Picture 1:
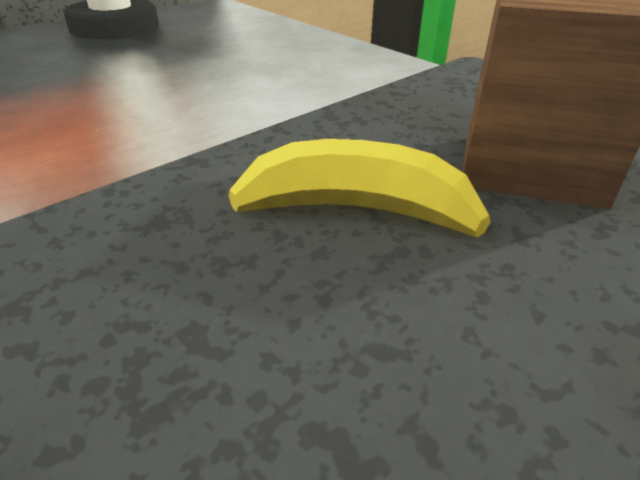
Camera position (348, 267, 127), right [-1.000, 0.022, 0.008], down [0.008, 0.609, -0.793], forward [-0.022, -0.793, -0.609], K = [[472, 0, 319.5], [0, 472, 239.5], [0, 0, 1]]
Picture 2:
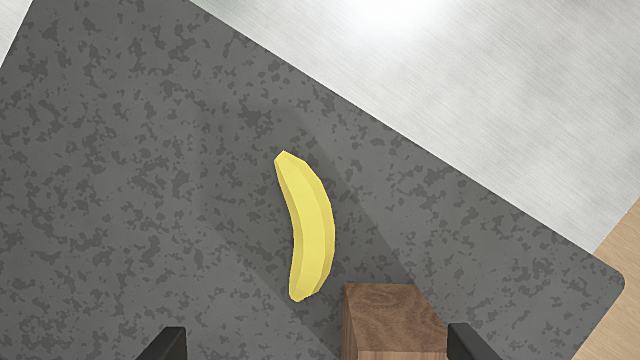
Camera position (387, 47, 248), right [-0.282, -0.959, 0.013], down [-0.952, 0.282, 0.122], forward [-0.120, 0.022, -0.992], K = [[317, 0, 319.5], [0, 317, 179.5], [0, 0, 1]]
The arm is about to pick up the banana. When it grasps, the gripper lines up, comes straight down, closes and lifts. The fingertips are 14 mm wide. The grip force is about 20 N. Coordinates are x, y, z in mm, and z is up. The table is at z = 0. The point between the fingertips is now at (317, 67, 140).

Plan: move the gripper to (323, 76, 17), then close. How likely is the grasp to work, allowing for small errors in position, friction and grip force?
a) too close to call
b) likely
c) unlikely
a

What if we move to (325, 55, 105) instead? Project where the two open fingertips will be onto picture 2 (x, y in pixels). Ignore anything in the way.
(236, 274) and (438, 272)

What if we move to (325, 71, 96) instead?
(211, 275) and (401, 273)
